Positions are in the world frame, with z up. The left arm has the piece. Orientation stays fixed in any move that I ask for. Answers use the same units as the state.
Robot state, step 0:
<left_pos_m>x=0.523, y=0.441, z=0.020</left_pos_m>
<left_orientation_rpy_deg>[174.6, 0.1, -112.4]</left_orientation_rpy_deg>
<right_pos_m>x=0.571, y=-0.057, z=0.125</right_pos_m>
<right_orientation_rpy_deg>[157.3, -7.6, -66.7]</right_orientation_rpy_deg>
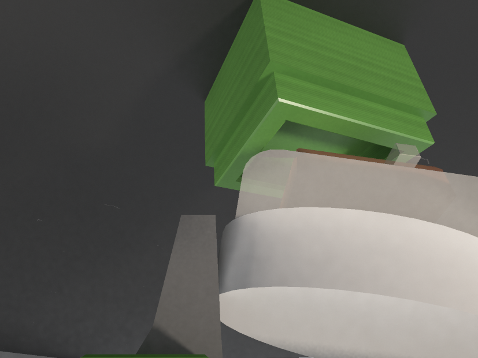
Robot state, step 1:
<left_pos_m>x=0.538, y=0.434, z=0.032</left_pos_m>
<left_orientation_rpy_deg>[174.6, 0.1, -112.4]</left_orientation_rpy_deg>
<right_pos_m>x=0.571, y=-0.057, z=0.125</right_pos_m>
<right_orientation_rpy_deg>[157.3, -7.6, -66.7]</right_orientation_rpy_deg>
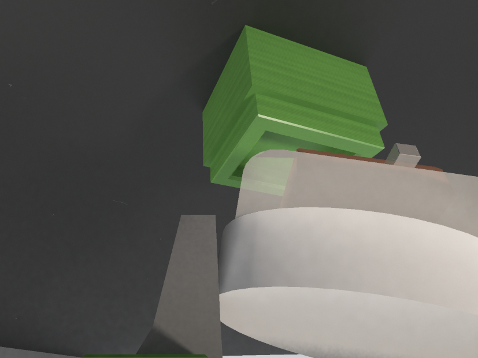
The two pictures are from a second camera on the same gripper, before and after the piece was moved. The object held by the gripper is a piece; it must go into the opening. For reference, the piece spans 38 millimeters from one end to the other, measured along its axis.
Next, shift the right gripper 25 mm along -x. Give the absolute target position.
x=0.546, y=-0.057, z=0.125
